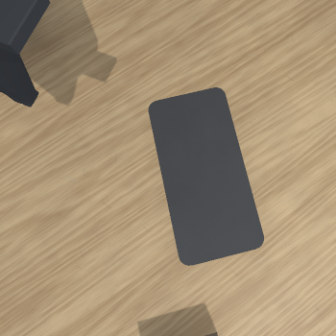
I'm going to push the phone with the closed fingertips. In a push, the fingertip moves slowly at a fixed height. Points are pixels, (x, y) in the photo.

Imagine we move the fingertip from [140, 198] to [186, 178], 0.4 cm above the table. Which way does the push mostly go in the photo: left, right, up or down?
right

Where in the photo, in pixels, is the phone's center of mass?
[203, 171]

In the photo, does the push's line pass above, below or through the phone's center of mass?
Through it

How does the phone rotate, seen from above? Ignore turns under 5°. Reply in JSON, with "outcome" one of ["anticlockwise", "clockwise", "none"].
{"outcome": "none"}
